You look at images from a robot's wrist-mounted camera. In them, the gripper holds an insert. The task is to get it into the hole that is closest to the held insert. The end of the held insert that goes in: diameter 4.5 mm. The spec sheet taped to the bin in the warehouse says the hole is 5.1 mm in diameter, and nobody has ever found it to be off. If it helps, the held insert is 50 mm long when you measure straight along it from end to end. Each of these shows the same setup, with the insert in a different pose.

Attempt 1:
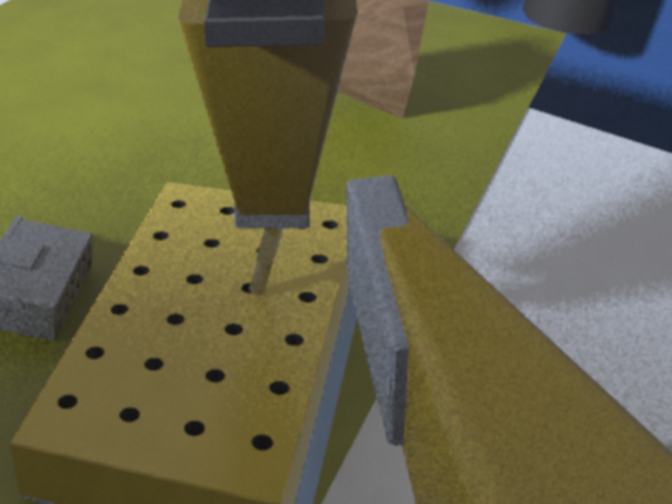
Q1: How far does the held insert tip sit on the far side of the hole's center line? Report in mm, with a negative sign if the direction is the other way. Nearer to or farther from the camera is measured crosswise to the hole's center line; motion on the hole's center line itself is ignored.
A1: -3

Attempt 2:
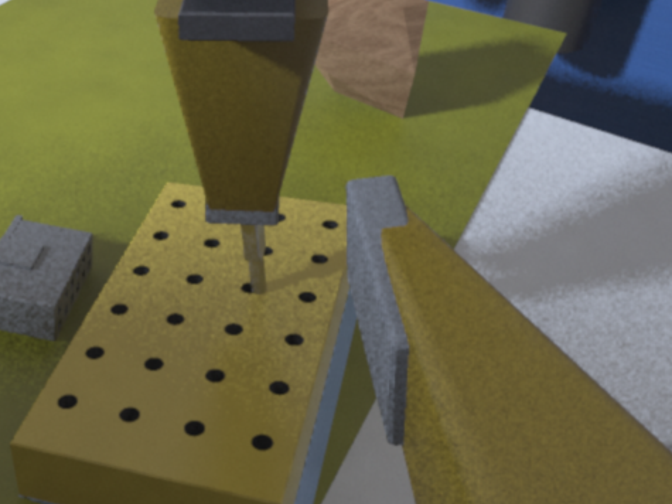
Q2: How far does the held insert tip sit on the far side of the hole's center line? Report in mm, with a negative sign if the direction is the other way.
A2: -1
